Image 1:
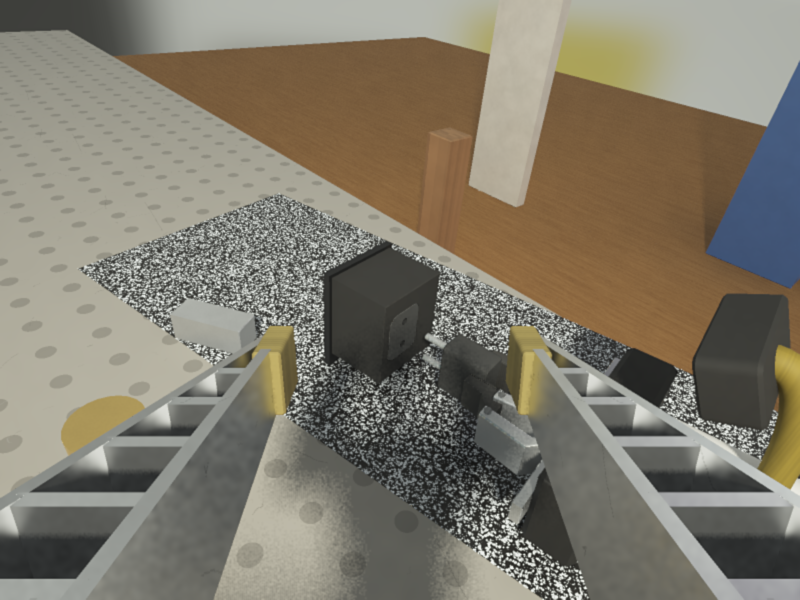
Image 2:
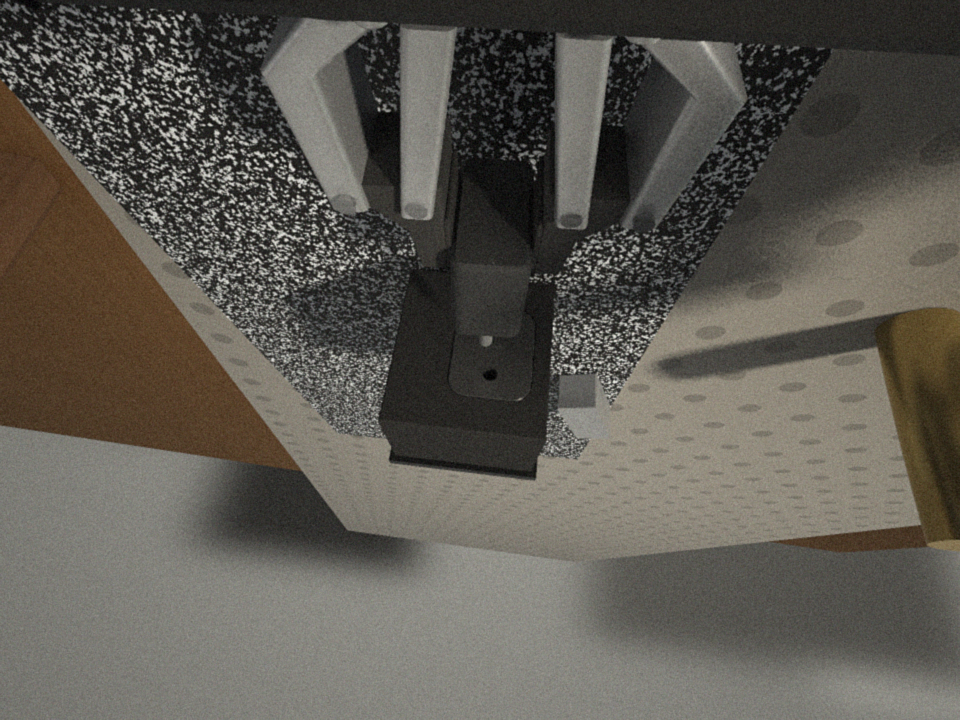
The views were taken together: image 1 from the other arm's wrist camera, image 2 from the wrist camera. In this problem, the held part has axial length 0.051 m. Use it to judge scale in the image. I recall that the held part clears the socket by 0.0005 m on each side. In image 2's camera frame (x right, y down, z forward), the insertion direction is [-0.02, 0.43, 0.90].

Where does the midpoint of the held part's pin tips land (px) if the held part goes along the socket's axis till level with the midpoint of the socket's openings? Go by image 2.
[485, 339]

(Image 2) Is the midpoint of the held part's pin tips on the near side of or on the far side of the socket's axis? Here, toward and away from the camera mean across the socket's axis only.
far side

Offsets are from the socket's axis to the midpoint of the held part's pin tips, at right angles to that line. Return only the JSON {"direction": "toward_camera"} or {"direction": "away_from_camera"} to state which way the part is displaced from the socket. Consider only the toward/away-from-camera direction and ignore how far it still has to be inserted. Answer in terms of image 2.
{"direction": "away_from_camera"}

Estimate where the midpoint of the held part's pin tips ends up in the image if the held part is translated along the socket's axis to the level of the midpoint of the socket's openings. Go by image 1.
[406, 335]

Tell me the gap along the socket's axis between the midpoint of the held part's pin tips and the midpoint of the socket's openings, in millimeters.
16.4 mm

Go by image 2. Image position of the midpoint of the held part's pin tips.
[486, 317]

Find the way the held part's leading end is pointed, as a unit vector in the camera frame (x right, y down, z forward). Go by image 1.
[-0.77, -0.44, 0.46]

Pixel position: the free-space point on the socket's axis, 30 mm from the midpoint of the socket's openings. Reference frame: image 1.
[439, 353]

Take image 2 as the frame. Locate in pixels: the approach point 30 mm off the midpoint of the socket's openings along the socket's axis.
[497, 307]

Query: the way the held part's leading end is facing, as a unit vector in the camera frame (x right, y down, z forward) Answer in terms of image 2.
[-0.03, 0.46, 0.89]

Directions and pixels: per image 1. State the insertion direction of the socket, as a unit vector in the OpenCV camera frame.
[-0.77, -0.42, 0.48]

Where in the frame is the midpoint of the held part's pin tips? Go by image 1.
[425, 346]

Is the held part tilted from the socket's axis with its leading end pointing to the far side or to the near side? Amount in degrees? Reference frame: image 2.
near side, 1°

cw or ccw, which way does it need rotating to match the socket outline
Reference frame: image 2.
cw

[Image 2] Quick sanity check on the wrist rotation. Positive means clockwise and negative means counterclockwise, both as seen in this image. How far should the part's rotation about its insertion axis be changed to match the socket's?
3°

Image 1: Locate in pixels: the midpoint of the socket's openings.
[403, 332]

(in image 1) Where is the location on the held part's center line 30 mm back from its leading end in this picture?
[462, 368]

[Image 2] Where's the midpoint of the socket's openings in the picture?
[493, 350]
